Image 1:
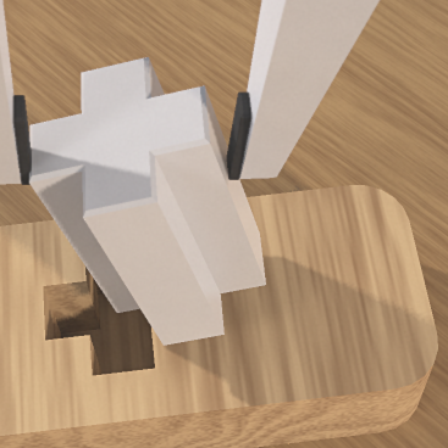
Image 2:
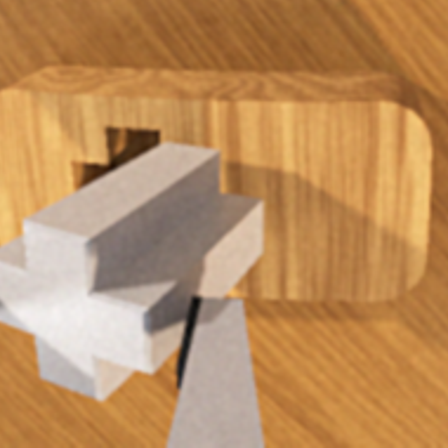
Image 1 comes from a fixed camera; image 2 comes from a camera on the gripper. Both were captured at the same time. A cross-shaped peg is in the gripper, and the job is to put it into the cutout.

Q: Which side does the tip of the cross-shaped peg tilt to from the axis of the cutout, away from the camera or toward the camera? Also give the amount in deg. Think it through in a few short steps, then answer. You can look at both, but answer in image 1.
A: If it were straight, the cross-shaped peg would be seen about 29° from end-on
It's seen about 34° from end-on
Its tail end leans 34 - 29 = 5° away from the camera, so its tip points toward the camera
Final answer: 5° toward
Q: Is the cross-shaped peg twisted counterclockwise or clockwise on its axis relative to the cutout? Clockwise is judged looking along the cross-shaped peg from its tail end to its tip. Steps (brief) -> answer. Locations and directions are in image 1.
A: Across its tip, its midline runs from [120, 288] to [260, 261]
Matched to the cutout, that would run from [120, 290] to [259, 259]
So it's rolled about 2° clockwise
Final answer: clockwise
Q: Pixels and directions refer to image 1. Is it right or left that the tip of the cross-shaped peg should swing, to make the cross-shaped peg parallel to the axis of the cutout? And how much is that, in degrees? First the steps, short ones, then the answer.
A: Tip at [189, 274]
50 mm back along its center line: [121, 142]
If it were straight, that would be at [175, 144]
The difference has a component of 52.0 px left
At about 5.41 px/mm, that's 52.0 / 5.41 = 9.6 mm
Its tail end leans asin(9.6 / 50) = 11° that way, so its tip points right
Final answer: 11° left
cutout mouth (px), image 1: [118, 304]
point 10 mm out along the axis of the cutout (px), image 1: [113, 283]
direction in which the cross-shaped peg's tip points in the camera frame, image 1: [0.25, 0.49, 0.84]
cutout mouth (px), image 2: [136, 192]
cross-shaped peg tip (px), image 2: [194, 213]
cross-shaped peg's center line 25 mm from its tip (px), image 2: [141, 255]
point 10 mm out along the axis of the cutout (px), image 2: [123, 208]
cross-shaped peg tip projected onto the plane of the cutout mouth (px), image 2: [204, 196]
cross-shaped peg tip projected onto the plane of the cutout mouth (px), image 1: [191, 294]
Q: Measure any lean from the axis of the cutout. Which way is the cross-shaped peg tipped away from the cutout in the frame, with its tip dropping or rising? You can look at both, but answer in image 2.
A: dropping
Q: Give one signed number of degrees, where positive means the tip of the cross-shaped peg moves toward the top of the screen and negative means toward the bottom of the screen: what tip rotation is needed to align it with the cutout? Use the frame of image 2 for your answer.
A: 3
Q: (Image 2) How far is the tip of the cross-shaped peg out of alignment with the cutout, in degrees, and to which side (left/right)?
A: 11 degrees, right
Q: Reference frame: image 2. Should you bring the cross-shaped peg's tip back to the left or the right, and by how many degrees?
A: The left, 11°
